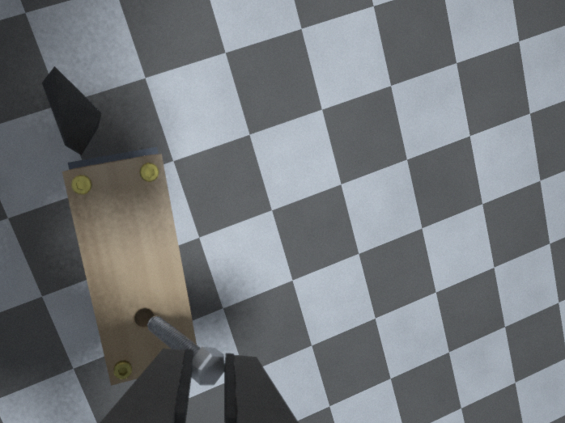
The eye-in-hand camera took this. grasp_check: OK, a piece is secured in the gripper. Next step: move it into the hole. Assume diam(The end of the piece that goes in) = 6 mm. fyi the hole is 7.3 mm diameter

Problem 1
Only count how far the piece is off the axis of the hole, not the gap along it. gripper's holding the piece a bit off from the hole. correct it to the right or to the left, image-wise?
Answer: to the left
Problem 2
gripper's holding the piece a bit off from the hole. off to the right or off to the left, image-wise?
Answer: to the right
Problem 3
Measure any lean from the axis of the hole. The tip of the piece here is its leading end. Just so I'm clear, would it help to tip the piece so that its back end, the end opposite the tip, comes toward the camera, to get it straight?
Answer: Yes
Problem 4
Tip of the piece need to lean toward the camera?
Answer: No
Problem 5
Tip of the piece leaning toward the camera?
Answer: Yes
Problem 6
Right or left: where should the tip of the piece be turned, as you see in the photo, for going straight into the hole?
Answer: right
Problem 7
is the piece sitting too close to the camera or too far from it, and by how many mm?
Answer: too far from the camera, 0.9 mm
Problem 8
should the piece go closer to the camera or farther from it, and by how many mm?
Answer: closer to the camera, 0.9 mm
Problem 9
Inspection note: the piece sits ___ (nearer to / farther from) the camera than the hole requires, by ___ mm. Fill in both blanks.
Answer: Farther from, 0.9 mm
